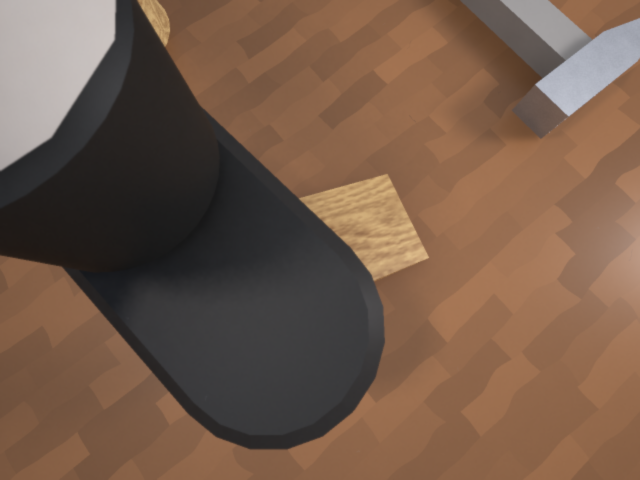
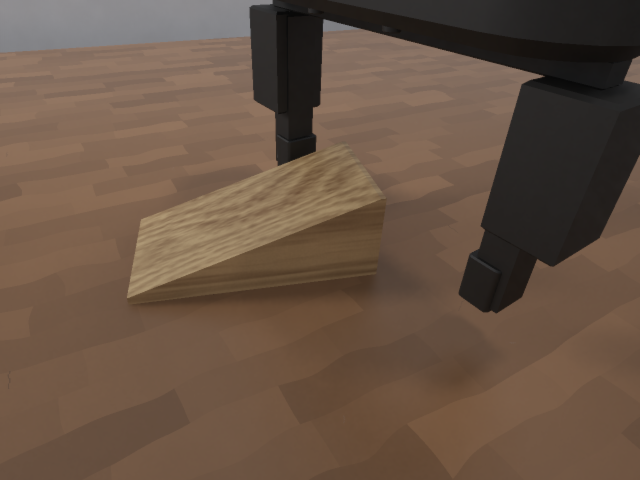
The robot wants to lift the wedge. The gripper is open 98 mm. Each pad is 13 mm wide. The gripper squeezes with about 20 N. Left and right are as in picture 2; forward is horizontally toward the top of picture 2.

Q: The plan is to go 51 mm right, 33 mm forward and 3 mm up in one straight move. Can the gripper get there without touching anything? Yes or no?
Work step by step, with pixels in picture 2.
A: Path of the gripper's tip: (371, 217) to (476, 176)
Height above the table: 19 mm to 22 mm
Nothing is in the way.
Answer: Yes
